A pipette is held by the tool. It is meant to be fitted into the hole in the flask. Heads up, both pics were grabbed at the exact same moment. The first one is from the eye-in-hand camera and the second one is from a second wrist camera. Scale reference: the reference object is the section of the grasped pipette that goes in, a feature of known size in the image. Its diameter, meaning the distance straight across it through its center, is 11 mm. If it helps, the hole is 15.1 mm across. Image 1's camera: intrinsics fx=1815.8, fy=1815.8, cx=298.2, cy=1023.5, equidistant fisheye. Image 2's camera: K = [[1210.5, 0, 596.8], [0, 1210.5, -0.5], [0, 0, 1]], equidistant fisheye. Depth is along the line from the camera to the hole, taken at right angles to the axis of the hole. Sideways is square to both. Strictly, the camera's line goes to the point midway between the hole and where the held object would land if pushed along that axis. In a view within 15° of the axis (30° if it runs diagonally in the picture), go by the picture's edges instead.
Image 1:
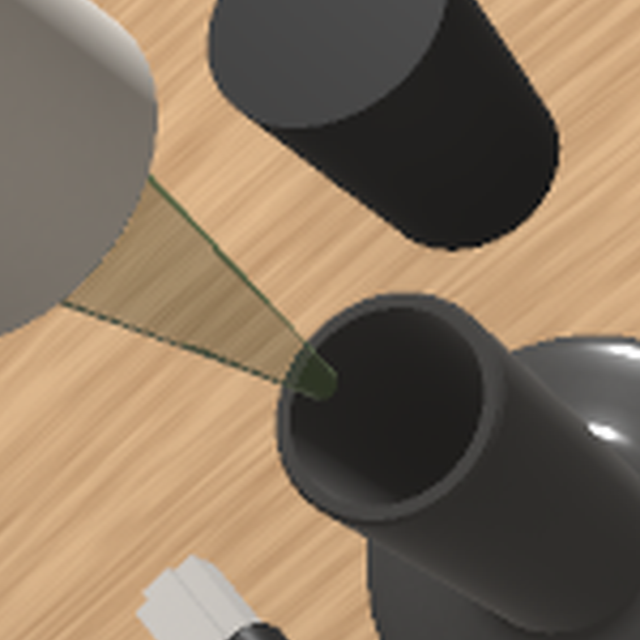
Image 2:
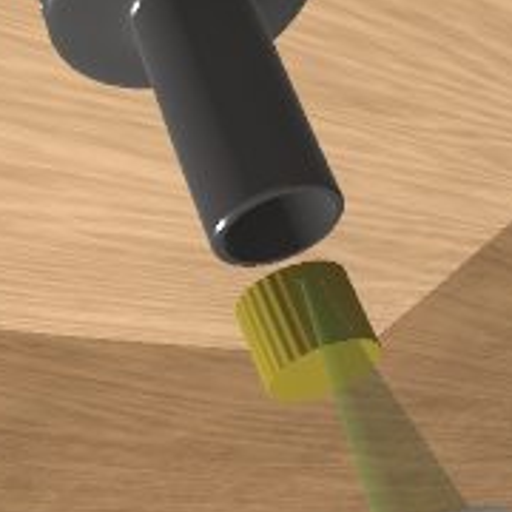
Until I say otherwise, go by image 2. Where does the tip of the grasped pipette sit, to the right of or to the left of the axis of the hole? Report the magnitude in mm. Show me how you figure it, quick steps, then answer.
Tip at (308, 277), hole at (279, 228)
Gap along the axis ≈ 7.4 mm
Pushed straight in, it lands at (287, 229)
Its miss has a component of 6.4 px right
Scale that way ≈ 7.91 px/mm
Offset = 6.4 / 7.91 = 0.8 mm
So: 0.8 mm right
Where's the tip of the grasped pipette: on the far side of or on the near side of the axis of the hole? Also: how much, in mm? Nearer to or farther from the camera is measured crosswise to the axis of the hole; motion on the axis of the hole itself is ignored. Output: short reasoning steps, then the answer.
Image 2: tip at (308, 277), hole at (279, 228)
Image 1: tip at (323, 384), hole at (384, 405)
Let g be the gap along the axis, d the offset away from image 2's camera, and s the offset to the right in image 2
s ≈ 0.8 mm
In image 2 it looks 7.0 mm out along the axis: 0.87 g + 0.49 d = 7.0
In image 1 it looks 1.3 mm across the axis (down is positive): 0.59 d + 0.81 s = 1.3
Solving: g = 7.4 mm, d = 1.1 mm
So: 1.1 mm to the far side
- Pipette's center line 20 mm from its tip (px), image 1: (169, 281)
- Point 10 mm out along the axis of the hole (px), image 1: (321, 359)
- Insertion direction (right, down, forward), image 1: [0.46, 0.01, 0.89]
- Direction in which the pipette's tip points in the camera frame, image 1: [0.46, 0.00, 0.89]
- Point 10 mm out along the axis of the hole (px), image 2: (308, 294)
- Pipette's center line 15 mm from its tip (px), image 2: (356, 382)
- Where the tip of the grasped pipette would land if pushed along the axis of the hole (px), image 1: (369, 416)
